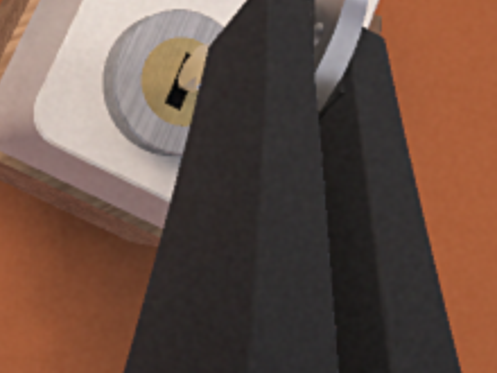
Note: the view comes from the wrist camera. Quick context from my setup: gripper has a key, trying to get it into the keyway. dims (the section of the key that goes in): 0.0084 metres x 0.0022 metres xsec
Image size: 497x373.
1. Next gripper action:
Move the key 0.9 mm down in the image and 0.7 mm towards the camera. Then push it straight in.
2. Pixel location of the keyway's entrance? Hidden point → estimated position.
(183, 81)
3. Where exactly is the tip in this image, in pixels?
(186, 74)
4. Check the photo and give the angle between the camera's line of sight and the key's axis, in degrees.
21.9
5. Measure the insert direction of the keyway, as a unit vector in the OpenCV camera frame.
[-0.36, 0.15, 0.92]
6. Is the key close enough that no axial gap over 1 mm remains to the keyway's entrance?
yes
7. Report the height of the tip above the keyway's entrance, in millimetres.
0.2
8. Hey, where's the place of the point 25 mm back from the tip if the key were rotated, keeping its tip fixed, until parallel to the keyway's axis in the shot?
(251, 59)
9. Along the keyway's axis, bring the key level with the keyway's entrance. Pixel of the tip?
(186, 74)
